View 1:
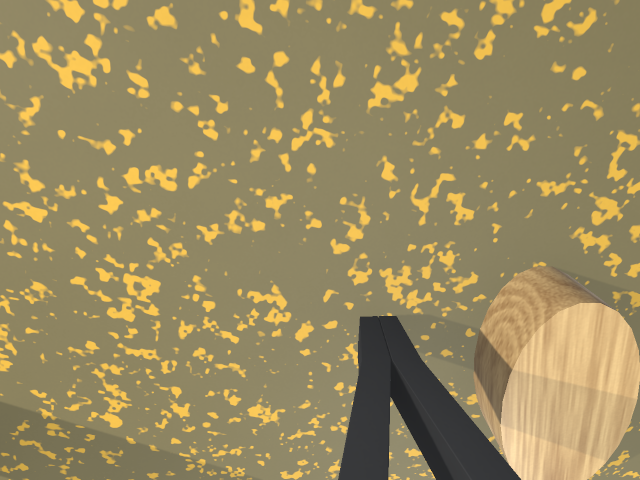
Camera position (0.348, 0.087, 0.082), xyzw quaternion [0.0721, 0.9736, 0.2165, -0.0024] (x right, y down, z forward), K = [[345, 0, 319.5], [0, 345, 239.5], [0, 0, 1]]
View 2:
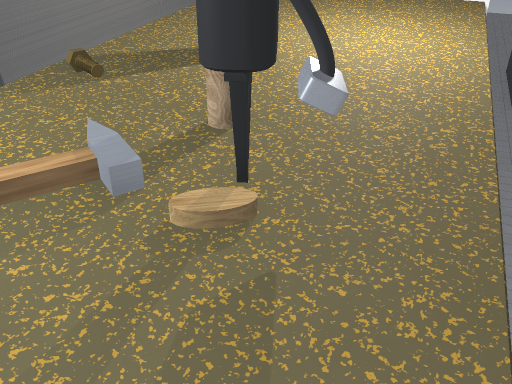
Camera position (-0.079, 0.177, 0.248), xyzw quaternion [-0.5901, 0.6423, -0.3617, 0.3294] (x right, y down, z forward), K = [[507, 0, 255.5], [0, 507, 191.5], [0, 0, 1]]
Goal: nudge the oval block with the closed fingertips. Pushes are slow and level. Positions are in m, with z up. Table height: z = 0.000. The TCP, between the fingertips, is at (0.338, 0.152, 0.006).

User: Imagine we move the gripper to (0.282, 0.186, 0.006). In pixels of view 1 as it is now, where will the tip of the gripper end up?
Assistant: (560, 391)

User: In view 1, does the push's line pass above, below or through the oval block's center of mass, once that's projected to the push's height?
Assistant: Through it

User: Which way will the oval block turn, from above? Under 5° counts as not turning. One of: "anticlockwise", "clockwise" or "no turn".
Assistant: no turn

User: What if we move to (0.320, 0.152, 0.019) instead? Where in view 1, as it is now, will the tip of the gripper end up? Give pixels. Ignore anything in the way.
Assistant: (460, 355)

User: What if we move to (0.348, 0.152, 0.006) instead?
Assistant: (342, 336)
